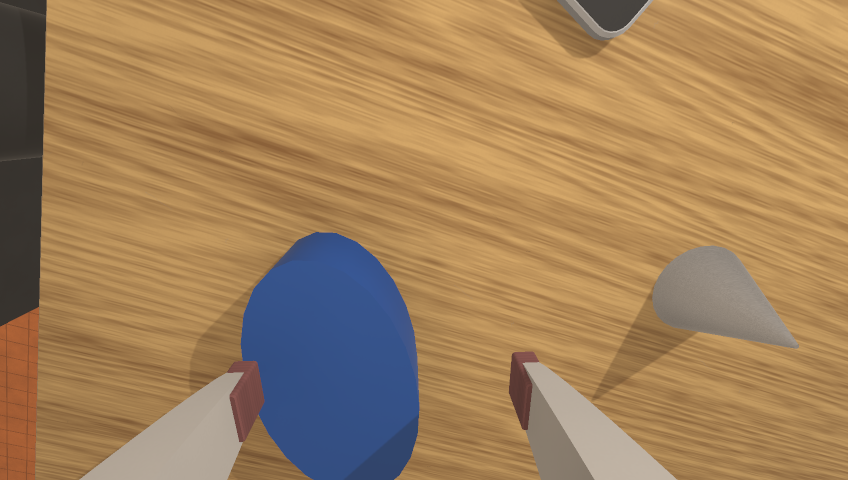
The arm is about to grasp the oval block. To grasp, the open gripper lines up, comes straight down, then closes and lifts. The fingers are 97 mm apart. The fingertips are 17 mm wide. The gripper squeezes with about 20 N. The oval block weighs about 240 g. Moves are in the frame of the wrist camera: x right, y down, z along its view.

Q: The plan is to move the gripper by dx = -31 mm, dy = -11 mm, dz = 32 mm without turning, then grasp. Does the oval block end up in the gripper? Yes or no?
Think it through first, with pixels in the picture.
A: Open fingertips: (226, 331) and (430, 325)
Their height above the table: 16 mm
Way in: clear.
The fingers overlap it by 21 mm from their tips.
Width at the pads: 71 mm
Once gripped, the pads press on it about 10° from head-on.
Weight: about 240 g
Center of mass: (341, 365), 19 mm horizontally from the middle of where it's gripped
The pads can hold that.
Answer: Yes
